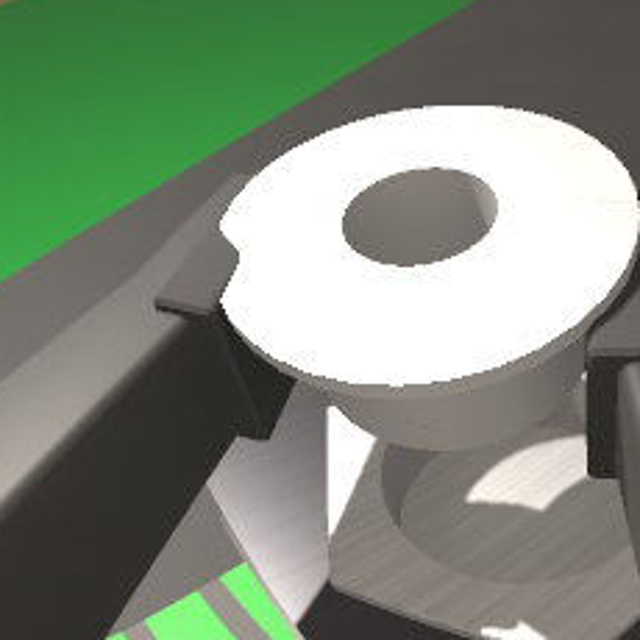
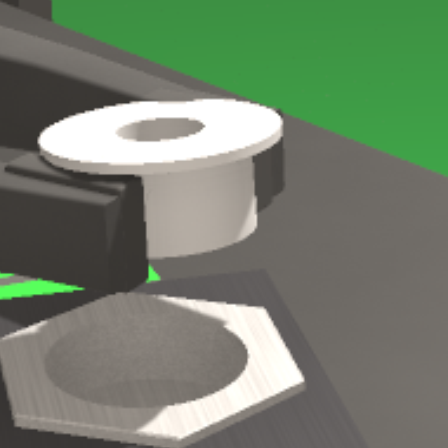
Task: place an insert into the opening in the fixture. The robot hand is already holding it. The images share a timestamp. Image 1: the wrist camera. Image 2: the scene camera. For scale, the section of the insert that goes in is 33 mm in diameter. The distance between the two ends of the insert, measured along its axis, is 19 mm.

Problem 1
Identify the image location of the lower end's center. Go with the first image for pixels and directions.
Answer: [451, 336]

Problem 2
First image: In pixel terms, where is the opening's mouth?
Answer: [521, 465]

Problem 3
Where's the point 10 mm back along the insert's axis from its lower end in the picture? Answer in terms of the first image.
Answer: [435, 277]

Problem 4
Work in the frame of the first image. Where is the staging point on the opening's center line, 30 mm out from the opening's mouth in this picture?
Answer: [504, 312]

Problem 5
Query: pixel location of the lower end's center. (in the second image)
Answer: [168, 228]

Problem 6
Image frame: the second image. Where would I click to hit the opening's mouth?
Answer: [146, 358]

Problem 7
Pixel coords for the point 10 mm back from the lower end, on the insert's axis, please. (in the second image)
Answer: [164, 177]

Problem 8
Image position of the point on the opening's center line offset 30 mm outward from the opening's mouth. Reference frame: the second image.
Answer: [139, 211]

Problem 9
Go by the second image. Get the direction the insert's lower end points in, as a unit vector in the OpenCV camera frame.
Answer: [0.08, 0.95, 0.30]

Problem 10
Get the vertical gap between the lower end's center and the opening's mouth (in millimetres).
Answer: 24

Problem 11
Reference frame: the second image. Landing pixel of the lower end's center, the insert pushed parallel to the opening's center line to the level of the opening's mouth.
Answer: [172, 345]

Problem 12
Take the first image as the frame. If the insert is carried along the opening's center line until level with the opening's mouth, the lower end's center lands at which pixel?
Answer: [473, 455]

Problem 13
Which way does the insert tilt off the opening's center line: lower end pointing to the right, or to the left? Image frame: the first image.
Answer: right

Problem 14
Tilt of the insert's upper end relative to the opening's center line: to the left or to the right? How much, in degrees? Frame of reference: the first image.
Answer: 4 degrees left

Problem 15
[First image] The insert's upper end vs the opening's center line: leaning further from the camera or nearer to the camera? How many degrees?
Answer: 5 degrees nearer

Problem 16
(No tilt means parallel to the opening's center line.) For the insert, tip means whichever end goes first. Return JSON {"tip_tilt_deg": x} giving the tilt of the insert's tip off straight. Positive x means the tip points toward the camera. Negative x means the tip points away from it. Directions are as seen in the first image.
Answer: {"tip_tilt_deg": -5}

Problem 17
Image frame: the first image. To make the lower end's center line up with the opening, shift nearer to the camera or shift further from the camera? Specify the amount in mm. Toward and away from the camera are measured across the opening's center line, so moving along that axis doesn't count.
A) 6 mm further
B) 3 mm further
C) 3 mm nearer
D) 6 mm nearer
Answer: C

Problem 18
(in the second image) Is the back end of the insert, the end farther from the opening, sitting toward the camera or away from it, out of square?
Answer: Away from it

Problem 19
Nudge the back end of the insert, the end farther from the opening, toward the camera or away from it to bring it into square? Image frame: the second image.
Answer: Toward the camera
